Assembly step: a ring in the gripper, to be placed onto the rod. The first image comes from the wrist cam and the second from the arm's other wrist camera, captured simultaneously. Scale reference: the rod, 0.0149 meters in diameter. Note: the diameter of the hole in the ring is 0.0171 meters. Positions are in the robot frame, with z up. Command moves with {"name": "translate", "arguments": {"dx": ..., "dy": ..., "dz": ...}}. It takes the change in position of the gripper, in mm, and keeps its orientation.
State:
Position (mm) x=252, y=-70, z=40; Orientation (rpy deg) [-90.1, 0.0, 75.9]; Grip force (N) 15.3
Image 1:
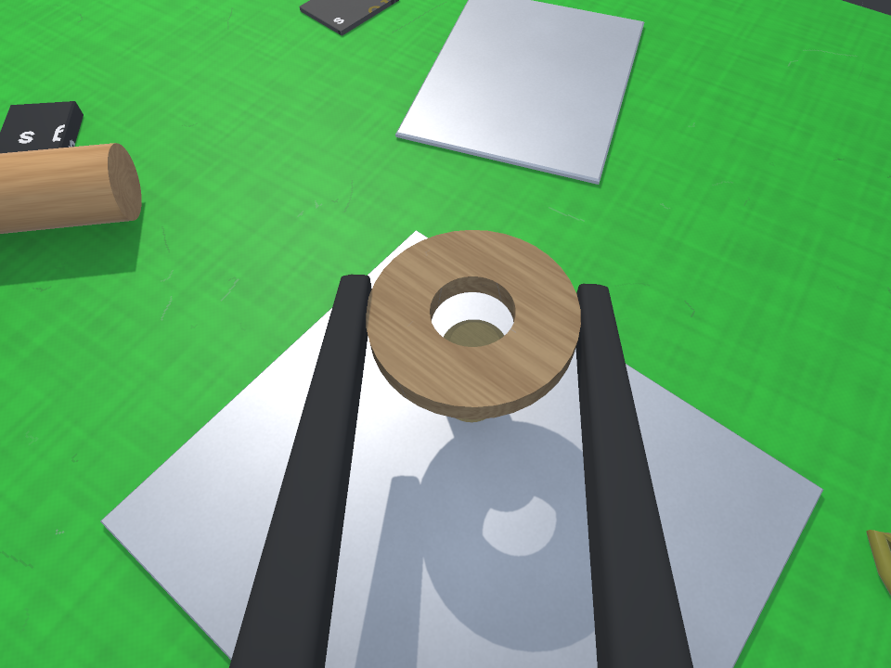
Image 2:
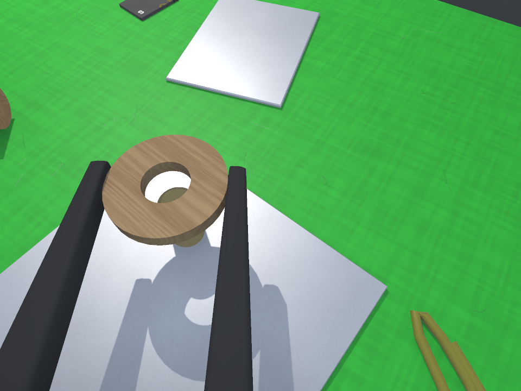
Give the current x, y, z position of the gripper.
x=252, y=-70, z=40
